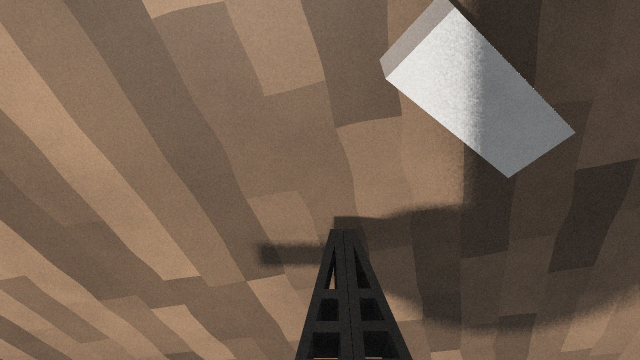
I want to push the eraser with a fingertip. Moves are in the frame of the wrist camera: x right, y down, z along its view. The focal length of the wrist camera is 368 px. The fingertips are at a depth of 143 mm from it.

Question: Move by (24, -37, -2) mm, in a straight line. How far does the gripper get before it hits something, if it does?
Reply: About 15 mm
